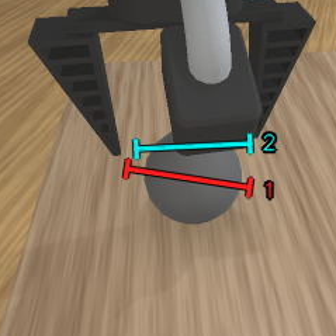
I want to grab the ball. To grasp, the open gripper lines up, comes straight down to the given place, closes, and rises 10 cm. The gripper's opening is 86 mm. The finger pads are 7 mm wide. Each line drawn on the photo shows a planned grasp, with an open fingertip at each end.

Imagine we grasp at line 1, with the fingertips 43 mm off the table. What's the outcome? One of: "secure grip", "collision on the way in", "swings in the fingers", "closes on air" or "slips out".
secure grip
